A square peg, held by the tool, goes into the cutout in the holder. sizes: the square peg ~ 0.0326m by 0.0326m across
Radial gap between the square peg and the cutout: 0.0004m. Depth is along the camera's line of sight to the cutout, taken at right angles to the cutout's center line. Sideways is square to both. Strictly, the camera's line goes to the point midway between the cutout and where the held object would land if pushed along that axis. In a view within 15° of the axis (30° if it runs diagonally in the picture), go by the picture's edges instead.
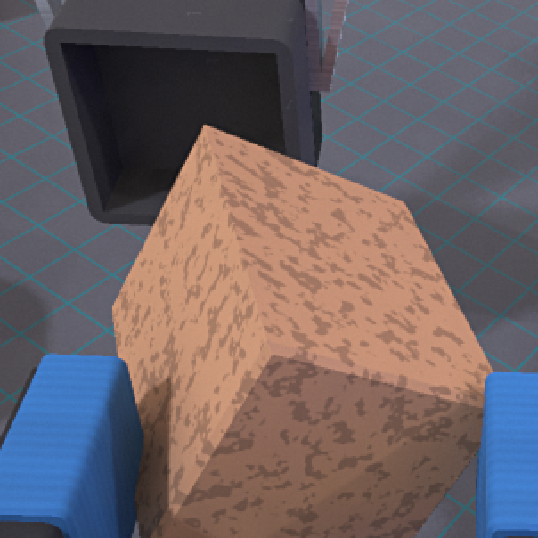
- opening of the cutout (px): (184, 138)
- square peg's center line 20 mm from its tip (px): (285, 331)
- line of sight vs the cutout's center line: 37 degrees
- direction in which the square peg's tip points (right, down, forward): [-0.34, -0.61, 0.71]
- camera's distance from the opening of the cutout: 18.4 cm
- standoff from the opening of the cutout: 27 mm
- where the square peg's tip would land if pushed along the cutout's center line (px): (284, 148)
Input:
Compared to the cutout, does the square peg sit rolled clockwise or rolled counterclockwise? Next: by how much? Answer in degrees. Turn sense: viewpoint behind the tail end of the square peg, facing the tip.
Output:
31 degrees clockwise
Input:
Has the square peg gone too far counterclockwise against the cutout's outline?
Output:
No
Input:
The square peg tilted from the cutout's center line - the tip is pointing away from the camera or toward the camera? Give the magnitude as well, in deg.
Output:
11 degrees away
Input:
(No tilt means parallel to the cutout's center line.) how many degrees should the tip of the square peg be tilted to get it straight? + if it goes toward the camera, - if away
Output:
+11°
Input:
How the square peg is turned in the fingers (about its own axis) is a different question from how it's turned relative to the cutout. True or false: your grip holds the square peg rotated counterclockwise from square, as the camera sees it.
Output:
False
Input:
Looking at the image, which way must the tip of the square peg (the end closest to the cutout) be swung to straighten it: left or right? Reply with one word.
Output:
right
